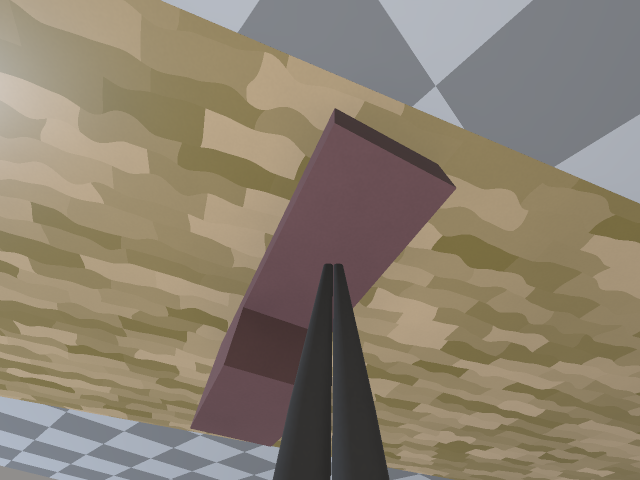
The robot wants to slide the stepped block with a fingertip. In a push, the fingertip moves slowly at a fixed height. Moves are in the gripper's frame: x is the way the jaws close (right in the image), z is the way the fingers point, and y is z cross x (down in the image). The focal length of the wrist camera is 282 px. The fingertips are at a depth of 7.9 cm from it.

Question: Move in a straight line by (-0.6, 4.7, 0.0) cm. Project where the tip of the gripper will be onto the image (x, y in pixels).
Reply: (317, 366)

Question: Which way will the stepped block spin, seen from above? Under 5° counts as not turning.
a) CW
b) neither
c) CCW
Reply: a
